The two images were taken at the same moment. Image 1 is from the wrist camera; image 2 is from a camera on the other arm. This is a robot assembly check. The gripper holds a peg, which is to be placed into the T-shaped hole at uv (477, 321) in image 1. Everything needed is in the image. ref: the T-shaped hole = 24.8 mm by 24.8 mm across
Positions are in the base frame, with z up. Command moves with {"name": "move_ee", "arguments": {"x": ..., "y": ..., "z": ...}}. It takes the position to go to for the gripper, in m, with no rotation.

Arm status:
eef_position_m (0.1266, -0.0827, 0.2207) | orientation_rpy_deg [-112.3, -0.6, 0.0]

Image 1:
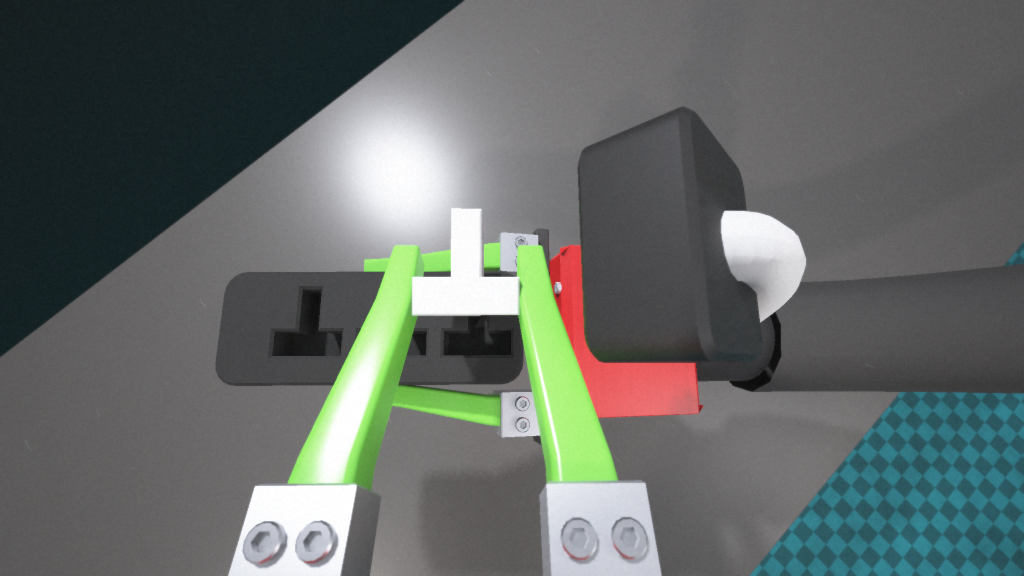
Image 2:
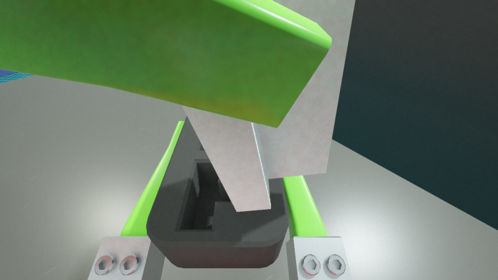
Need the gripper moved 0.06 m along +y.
{"name": "move_ee", "arguments": {"x": 0.1266, "y": -0.0227, "z": 0.2207}}
